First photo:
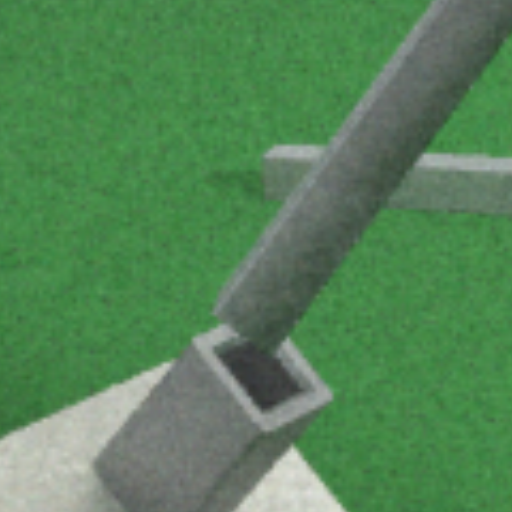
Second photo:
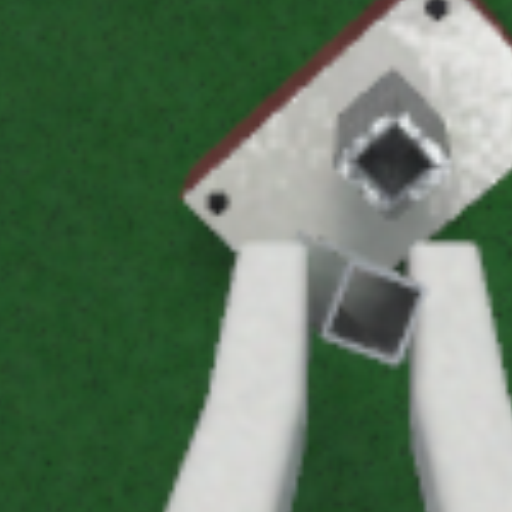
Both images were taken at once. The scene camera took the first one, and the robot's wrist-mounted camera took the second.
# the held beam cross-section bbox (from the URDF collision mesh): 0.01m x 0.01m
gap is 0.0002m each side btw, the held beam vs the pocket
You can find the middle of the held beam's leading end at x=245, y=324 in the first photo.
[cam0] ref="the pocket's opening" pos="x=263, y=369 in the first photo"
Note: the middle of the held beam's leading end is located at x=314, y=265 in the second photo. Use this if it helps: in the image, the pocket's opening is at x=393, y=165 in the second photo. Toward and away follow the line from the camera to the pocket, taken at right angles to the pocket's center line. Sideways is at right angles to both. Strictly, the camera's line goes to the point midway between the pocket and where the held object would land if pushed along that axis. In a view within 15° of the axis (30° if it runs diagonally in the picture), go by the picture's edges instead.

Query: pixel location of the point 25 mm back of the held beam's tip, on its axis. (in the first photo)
x=354, y=176
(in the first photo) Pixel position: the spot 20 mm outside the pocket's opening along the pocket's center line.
x=339, y=281
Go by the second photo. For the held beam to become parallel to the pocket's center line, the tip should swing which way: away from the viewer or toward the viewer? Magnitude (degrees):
20.0 degrees toward
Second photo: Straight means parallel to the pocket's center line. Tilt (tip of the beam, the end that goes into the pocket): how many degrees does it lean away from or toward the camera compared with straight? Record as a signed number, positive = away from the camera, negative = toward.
20.0°
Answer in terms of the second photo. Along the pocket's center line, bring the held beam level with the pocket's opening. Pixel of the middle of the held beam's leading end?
x=317, y=226
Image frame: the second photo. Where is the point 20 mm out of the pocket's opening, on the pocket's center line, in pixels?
x=396, y=203
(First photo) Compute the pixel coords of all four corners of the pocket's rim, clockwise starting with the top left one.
x=218, y=351, x=263, y=330, x=308, y=387, x=264, y=409
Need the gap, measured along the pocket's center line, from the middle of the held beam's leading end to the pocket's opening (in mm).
18.2
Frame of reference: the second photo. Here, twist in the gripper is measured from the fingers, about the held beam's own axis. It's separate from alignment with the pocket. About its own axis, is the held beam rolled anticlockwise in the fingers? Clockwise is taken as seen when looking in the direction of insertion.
No
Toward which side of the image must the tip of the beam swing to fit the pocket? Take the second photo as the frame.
Right
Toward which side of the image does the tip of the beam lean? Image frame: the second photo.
Left
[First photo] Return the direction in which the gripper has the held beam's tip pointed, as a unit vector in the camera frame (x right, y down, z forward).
[-0.59, 0.80, 0.10]
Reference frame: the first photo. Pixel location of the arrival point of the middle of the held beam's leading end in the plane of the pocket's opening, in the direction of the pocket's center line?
x=176, y=406
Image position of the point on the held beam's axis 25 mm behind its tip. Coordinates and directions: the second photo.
x=328, y=276
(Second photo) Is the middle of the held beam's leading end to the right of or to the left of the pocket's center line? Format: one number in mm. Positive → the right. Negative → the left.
-14.4
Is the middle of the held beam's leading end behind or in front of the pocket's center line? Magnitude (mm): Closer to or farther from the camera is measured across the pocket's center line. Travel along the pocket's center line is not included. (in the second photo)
12.9 mm behind
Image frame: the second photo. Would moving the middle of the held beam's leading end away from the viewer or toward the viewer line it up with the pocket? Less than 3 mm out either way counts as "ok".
Toward
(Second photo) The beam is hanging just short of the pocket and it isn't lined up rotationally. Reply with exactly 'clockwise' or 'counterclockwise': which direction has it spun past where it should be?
counterclockwise
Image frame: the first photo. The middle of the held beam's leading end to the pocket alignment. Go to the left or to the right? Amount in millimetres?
5.9 mm right
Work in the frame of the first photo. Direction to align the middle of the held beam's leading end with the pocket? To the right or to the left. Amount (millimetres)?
5.9 mm right
